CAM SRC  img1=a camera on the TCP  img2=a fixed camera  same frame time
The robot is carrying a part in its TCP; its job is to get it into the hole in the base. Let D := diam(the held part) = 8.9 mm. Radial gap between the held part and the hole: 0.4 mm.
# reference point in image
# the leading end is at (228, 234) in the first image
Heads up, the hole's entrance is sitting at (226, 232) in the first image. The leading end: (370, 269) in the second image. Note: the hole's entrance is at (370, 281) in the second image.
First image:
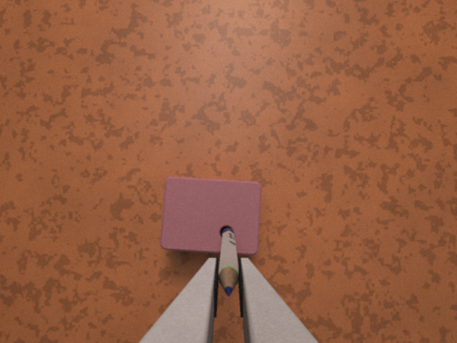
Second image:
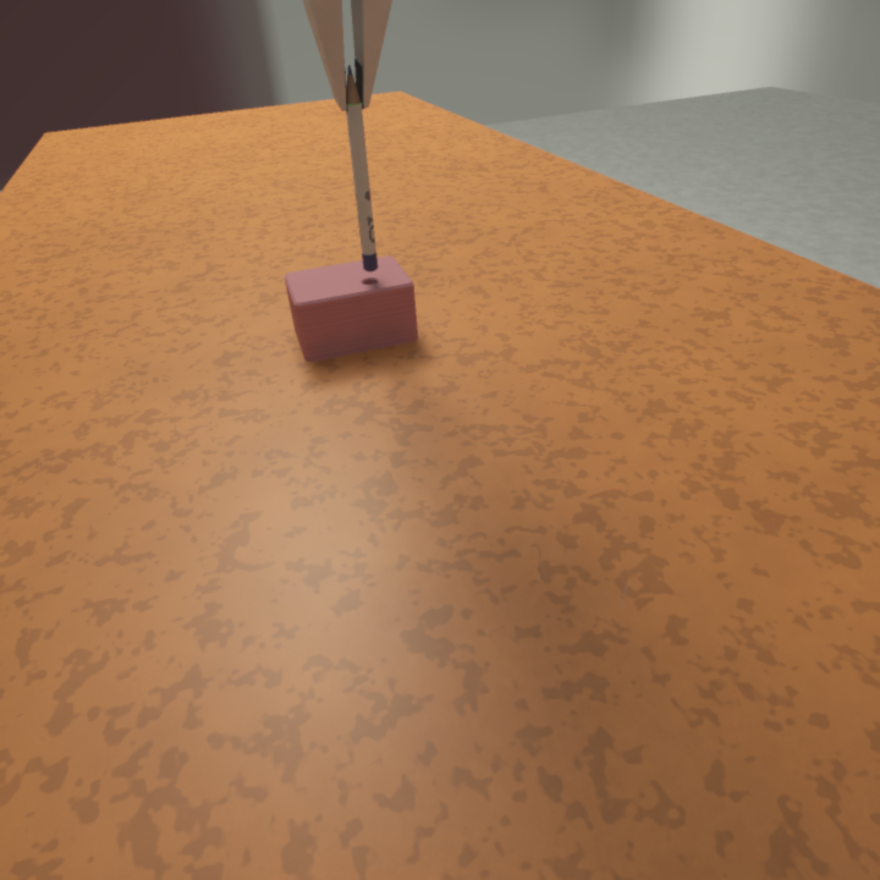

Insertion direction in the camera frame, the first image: [0.00, 0.09, 1.00]
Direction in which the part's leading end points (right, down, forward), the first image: [0.00, 0.04, 1.00]
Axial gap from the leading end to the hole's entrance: 7 mm
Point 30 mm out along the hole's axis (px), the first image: (226, 239)
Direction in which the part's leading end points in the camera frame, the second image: [0.04, 0.79, 0.61]

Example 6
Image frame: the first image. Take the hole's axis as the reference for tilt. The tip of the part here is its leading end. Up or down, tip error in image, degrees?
Up 3°

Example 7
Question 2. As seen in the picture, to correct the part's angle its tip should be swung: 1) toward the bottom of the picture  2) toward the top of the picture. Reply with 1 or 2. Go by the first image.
1

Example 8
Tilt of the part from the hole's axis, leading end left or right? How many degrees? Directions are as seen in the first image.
0°
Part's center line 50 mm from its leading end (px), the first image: (228, 251)
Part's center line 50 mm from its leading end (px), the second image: (361, 182)
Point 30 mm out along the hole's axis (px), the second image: (363, 231)
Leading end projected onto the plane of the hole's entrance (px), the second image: (372, 280)
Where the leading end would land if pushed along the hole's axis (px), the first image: (228, 232)

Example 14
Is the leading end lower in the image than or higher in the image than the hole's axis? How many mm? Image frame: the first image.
0 mm

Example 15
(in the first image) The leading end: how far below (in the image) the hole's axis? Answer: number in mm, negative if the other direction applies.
0

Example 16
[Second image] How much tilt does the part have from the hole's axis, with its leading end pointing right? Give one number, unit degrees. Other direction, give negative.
-1
